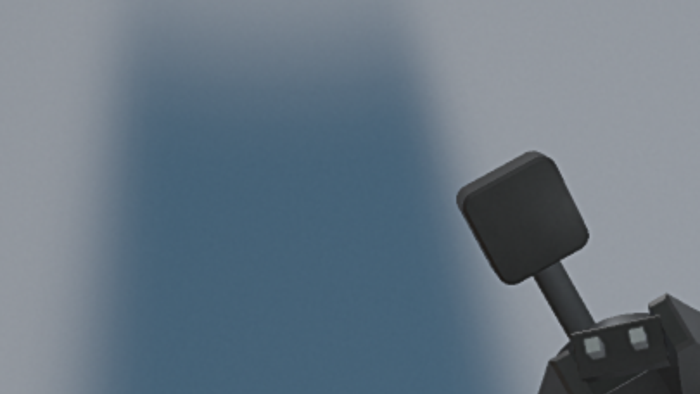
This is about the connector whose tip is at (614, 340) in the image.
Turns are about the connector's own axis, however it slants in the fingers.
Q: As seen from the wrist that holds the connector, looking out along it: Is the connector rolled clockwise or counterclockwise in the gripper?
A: Counterclockwise
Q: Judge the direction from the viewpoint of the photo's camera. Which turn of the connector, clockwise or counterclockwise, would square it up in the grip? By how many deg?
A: Counterclockwise, 19°
